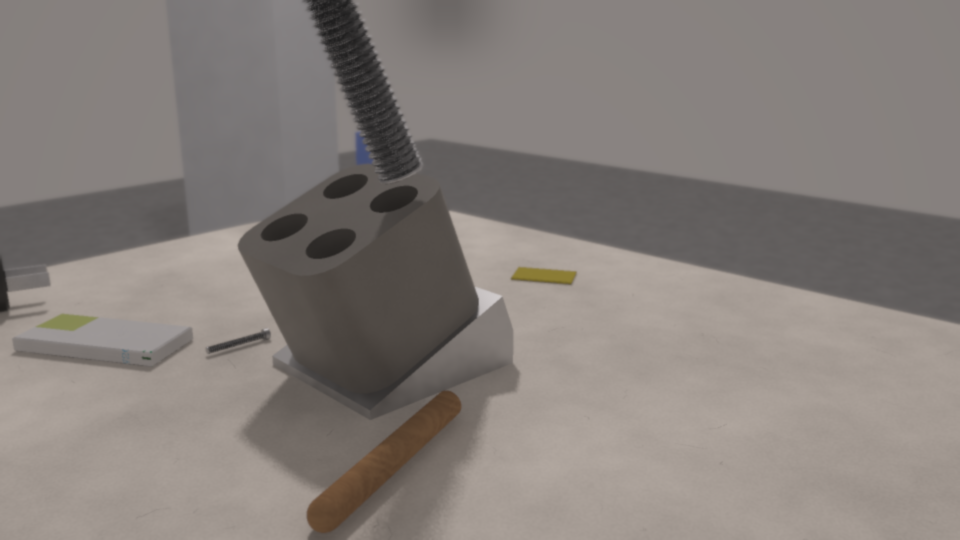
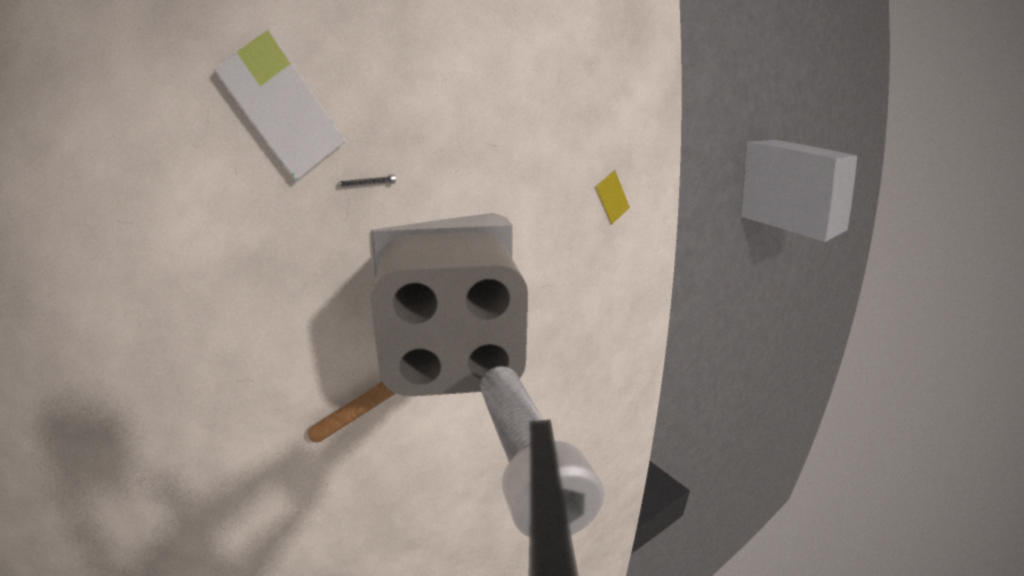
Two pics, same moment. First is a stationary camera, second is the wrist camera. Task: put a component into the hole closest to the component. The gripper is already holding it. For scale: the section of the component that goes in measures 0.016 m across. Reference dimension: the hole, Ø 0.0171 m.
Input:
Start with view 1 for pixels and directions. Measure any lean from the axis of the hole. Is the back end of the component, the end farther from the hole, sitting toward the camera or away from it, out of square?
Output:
Away from it
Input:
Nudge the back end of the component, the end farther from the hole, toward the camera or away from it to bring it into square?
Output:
Toward the camera
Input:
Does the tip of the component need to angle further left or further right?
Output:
Further left
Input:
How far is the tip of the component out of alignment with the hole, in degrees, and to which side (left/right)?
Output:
2 degrees, right
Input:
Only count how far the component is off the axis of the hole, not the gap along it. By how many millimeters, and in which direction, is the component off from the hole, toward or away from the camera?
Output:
2.7 mm toward the camera
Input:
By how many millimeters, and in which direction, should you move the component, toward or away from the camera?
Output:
2.7 mm away from the camera
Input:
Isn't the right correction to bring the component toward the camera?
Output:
No
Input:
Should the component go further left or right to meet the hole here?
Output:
left
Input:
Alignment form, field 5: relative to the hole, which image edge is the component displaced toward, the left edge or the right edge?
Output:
Right edge
